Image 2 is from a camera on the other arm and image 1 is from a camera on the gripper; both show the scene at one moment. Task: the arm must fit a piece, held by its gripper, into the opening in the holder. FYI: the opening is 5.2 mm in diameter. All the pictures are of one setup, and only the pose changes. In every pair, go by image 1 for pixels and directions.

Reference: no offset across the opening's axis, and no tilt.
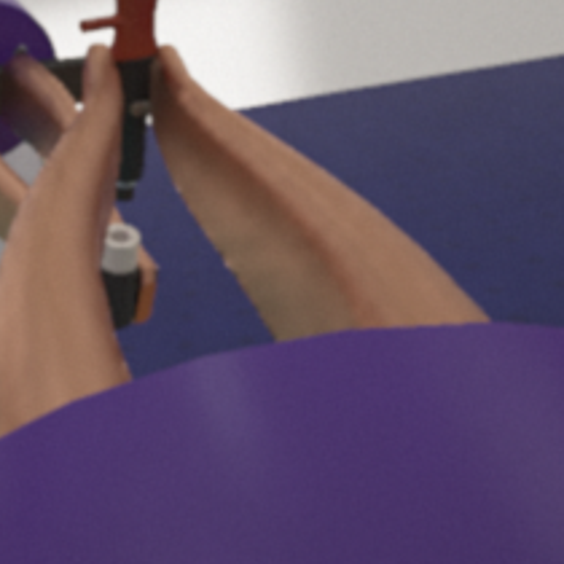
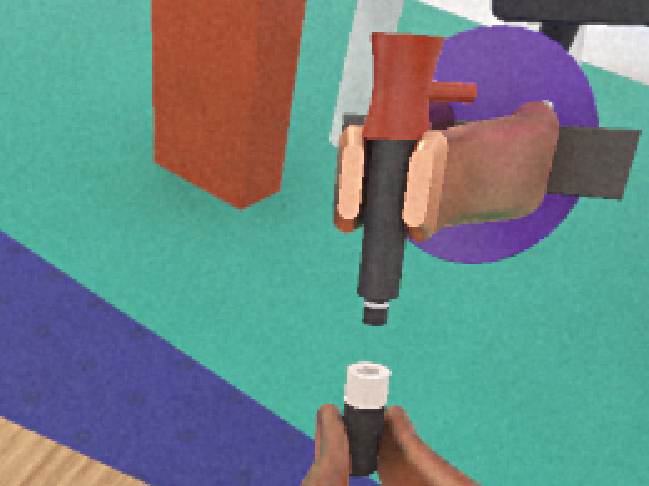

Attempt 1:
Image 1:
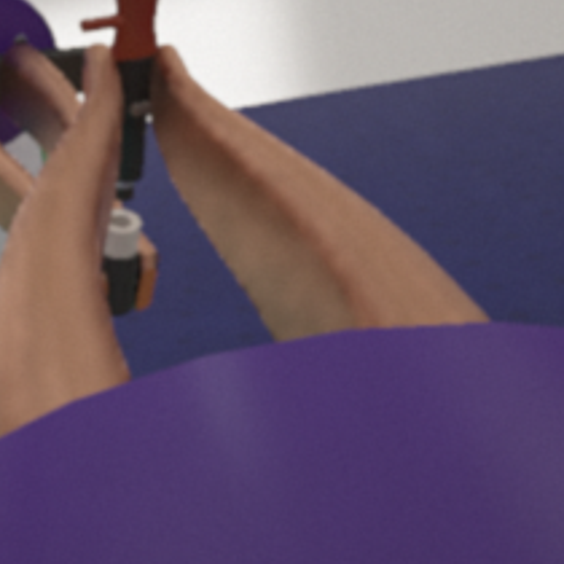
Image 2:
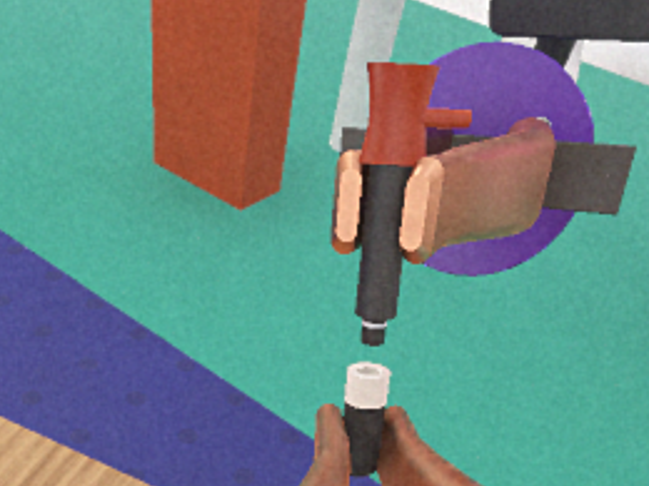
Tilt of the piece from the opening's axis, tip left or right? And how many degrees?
0 degrees
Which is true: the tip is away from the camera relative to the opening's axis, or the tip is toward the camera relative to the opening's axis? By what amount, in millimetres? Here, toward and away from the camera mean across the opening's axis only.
Away, 0.1 mm
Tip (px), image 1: [122, 196]
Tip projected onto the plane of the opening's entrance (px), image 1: [120, 220]

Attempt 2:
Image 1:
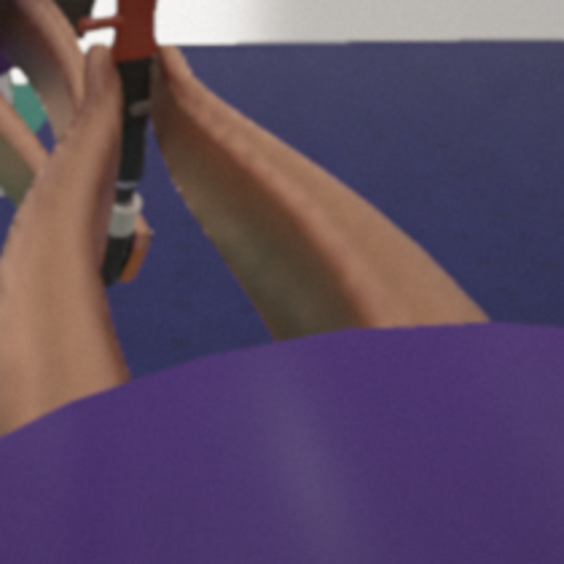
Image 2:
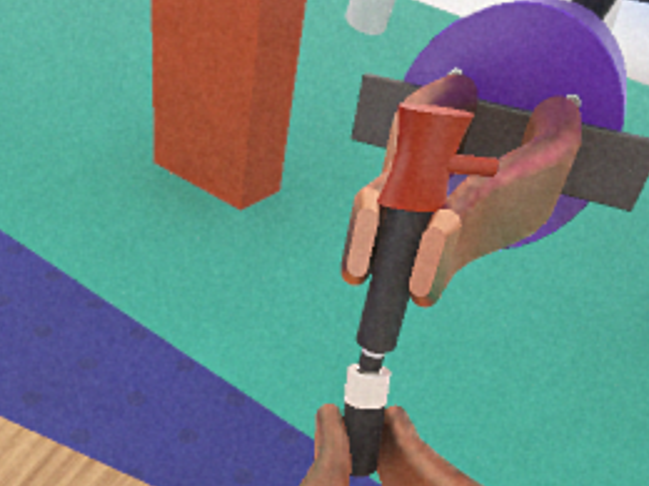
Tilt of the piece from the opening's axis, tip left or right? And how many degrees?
Right, 11 degrees
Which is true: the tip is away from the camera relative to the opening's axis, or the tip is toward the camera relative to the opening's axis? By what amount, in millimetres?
Toward, 0.1 mm
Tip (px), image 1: [122, 196]
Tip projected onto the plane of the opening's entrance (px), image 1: [121, 199]
